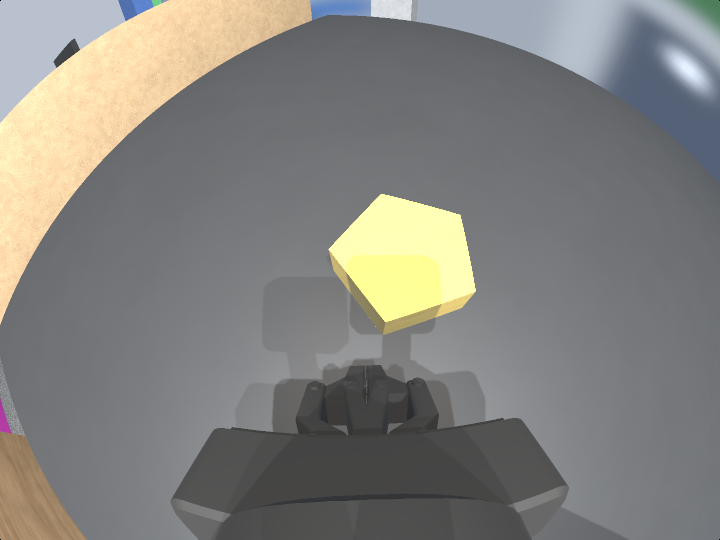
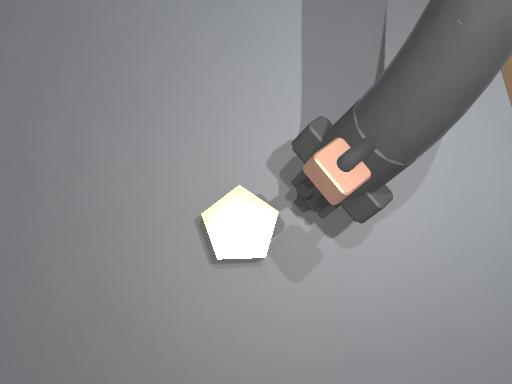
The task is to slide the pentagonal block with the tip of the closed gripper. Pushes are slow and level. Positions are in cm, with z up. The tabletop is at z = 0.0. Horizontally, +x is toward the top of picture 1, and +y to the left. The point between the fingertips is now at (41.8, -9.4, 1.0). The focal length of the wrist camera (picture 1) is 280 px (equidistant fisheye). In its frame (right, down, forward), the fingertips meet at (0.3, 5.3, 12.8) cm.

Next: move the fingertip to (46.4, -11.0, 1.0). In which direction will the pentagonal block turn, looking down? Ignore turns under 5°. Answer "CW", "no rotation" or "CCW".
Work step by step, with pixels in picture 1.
The push goes from (366, 380) to (394, 293).
In picture 1, it goes mostly up.
The center of mass is at (405, 260).
The push's line passes through the center of mass.
Pushing up, through the center of mass, slides it with almost no turn.
Answer: no rotation

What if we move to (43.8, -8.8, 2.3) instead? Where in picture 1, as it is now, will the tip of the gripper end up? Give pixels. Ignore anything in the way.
(351, 333)

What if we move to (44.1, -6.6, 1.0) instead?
(310, 334)

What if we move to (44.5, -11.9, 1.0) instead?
(413, 326)
